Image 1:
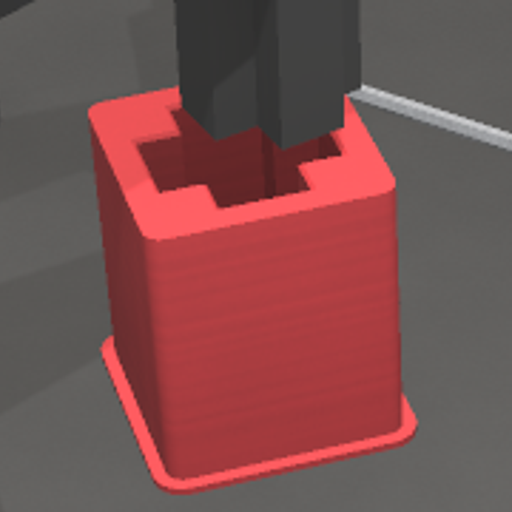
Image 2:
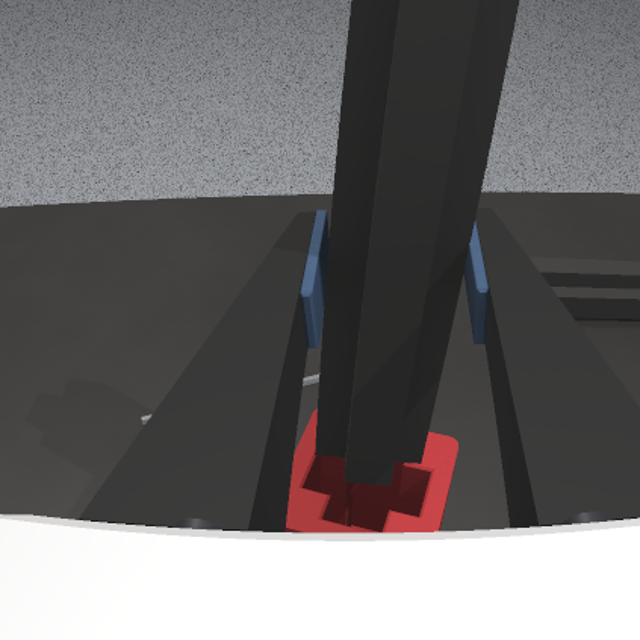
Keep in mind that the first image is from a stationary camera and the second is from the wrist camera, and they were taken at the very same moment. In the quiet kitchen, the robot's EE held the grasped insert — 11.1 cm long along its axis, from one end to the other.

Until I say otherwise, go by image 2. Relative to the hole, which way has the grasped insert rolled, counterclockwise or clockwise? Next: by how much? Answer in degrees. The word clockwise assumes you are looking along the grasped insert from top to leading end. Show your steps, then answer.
Across its leading end, its midline runs from (316, 438) to (420, 446)
Matched to the hole, that would run from (319, 429) to (419, 456)
So it's rolled about 14° counterclockwise
Final answer: counterclockwise, 14 degrees
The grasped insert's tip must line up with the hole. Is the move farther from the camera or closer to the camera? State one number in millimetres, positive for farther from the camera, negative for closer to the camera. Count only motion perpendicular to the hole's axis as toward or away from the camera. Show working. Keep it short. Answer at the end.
Image 2: leading end at (368, 442), hole at (367, 478)
Image 1: leading end at (271, 97), hole at (238, 146)
Let g be the gap along the axis, d the offset away from image 2's camera, and s the offset to the right in image 2
s ≈ -0.3 mm
In image 2 it looks 8.1 mm out along the axis: 0.61 g + 0.79 d = 8.1
In image 1 it looks 5.0 mm across the axis (right is positive): 0.9 d + 0.43 s = 5.0
Solving: g = 5.9 mm, d = 5.7 mm
Final answer: -5.7
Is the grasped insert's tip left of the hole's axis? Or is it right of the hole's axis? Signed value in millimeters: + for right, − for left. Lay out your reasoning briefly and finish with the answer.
Leading end at (368, 442), hole at (367, 478)
Gap along the axis ≈ 5.9 mm
Pushed straight in, it lands at (367, 459)
Its miss has a component of 1.5 px left
Scale that way ≈ 4.39 px/mm
Offset = 1.5 / 4.39 = 0.3 mm
Final answer: -0.3
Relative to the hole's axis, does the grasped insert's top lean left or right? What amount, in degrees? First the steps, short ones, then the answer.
Leading end at (368, 442)
50 mm back along its center line: (394, 258)
If it were straight, that would be at (382, 257)
The difference has a component of 12.5 px right
At about 5.62 px/mm, that's 12.5 / 5.62 = 2.2 mm
Its top leans asin(2.2 / 50) = 3° that way, so its leading end points left
Final answer: right, 3 degrees
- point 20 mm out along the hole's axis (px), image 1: (229, 22)
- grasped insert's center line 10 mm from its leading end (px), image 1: (268, 36)
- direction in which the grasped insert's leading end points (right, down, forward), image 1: [0.02, 0.69, 0.72]
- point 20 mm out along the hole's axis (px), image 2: (372, 419)
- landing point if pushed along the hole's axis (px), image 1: (273, 133)
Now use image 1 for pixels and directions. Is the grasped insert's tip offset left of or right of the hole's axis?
right
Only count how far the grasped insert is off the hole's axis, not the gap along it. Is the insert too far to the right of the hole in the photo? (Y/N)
Y
